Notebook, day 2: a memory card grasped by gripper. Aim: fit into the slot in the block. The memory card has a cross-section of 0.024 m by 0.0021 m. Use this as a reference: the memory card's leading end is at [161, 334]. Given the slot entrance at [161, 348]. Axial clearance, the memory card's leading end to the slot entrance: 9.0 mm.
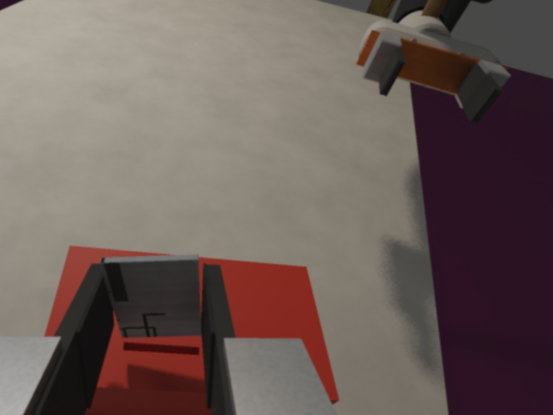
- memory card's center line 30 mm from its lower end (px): [150, 264]
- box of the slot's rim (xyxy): [123, 342, 199, 355]
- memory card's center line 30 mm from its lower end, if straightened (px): [171, 278]
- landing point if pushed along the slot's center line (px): [159, 346]

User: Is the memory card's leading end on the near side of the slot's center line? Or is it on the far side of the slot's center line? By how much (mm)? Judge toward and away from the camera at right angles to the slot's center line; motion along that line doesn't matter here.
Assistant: far side, 0.6 mm

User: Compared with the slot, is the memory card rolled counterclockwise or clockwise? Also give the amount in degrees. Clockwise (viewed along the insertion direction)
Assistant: 0 deg

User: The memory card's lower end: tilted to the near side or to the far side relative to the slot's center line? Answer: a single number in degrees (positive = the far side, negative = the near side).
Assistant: -7

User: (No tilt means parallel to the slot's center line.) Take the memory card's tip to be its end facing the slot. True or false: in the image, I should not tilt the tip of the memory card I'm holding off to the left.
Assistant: False

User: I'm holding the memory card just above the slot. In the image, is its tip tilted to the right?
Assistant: Yes

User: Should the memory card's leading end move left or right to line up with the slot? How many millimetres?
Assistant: right, 0.8 mm

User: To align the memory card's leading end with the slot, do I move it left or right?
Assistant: right
